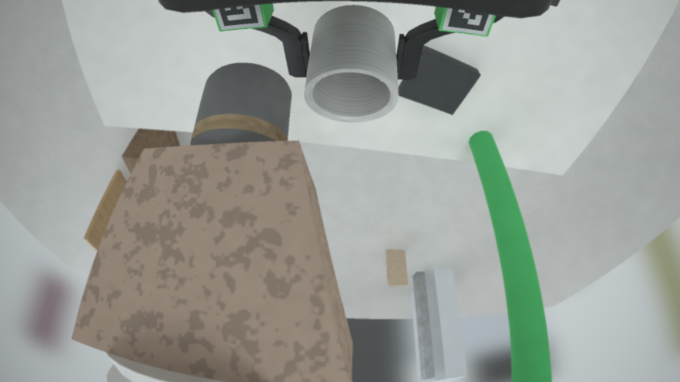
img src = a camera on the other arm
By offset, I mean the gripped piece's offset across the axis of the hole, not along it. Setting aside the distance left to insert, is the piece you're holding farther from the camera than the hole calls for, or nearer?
Nearer
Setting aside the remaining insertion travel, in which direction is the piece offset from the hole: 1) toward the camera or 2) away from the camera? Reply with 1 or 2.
1
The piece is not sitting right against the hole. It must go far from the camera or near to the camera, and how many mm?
Far from the camera, by 8.6 mm.
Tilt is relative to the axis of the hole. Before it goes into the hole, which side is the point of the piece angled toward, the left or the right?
It's angled toward the left.
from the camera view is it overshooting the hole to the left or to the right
to the left
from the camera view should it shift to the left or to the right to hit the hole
to the right
